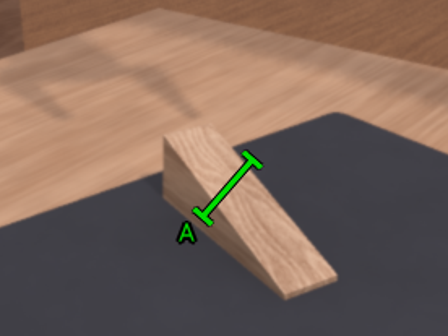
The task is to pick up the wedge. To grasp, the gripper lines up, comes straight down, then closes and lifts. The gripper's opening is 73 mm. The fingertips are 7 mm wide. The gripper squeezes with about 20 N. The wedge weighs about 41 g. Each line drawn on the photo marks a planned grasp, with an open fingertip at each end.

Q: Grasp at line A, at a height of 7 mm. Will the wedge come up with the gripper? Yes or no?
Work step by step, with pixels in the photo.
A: Open fingertips: [202, 216] and [252, 159]
Way in: a finger hits the wedge at [199, 182].
Answer: No
